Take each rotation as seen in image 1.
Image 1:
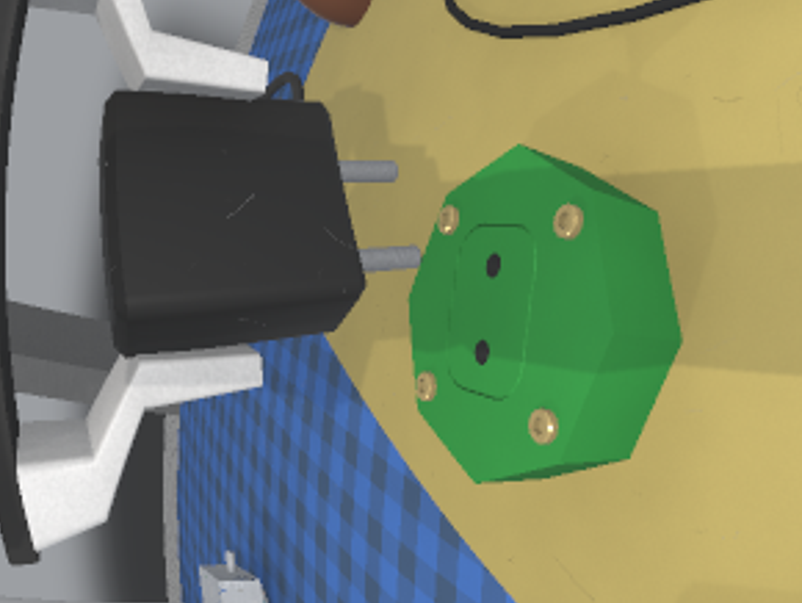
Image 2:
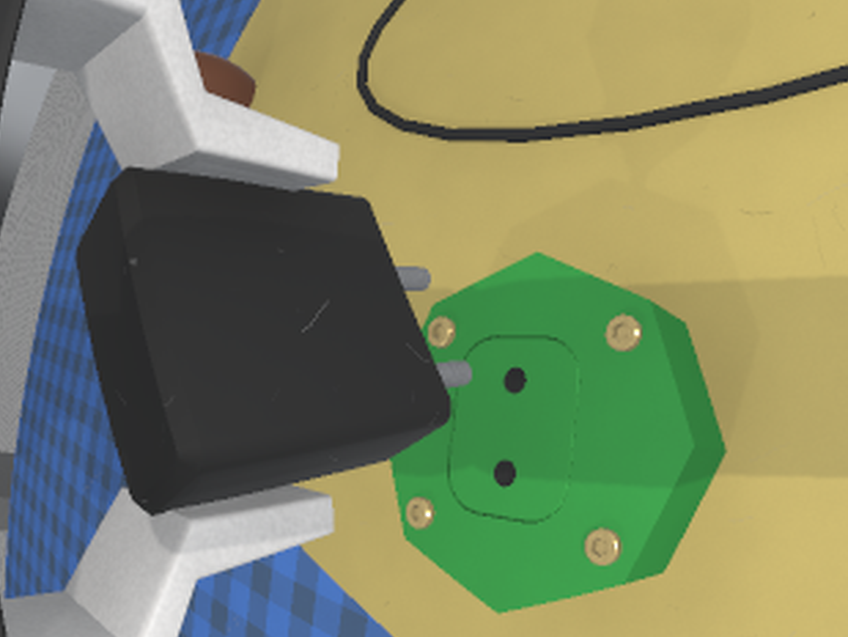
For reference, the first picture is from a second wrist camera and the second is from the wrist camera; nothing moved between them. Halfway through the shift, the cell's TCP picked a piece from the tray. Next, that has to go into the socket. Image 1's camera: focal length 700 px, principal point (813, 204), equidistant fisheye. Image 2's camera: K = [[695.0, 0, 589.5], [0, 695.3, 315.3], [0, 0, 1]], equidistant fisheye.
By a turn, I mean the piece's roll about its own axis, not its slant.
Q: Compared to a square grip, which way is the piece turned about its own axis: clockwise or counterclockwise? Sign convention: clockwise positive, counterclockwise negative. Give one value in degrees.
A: -29

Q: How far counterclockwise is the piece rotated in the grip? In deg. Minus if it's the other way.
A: 29
